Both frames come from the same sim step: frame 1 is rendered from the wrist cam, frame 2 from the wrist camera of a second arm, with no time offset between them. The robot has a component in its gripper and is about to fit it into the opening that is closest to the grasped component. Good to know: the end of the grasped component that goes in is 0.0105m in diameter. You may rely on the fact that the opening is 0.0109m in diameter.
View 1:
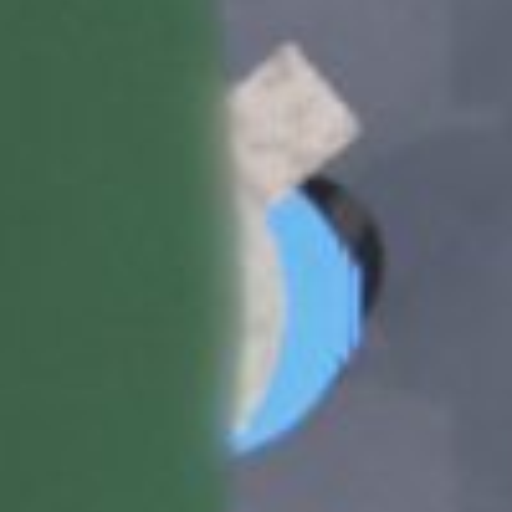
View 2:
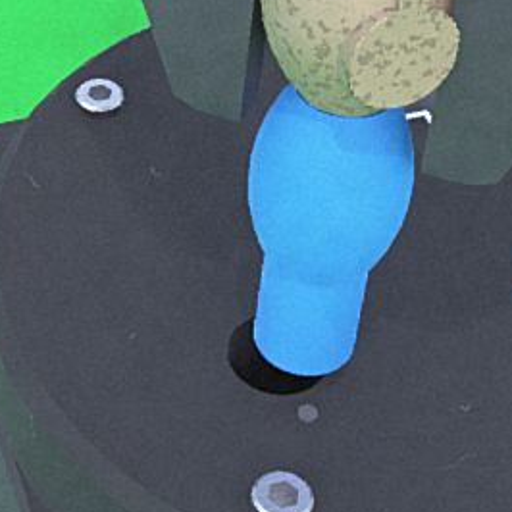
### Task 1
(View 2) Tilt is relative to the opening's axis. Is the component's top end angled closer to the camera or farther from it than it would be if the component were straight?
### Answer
It's angled farther from the camera.

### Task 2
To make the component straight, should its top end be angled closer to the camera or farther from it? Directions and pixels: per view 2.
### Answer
It should be angled closer to the camera.

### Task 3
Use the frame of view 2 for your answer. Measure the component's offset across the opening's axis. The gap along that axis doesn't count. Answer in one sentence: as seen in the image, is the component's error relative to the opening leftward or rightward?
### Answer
Its error is rightward.

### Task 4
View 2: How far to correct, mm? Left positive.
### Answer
2 mm

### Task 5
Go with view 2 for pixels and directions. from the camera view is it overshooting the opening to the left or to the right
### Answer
to the right
